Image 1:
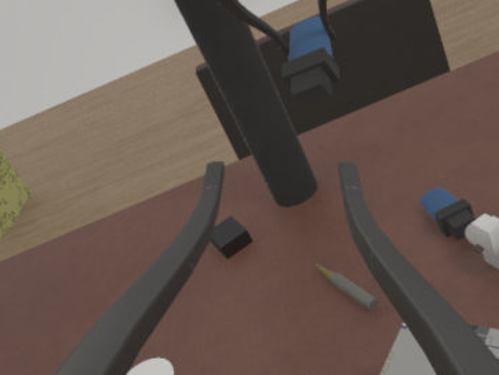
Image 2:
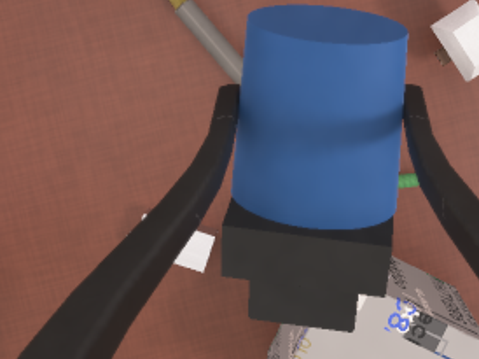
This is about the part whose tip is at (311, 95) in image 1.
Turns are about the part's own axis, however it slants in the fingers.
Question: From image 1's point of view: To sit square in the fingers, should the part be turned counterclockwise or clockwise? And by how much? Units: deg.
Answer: Clockwise, 6°

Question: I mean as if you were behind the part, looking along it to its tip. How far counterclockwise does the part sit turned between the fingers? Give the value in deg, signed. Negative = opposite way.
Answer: -6
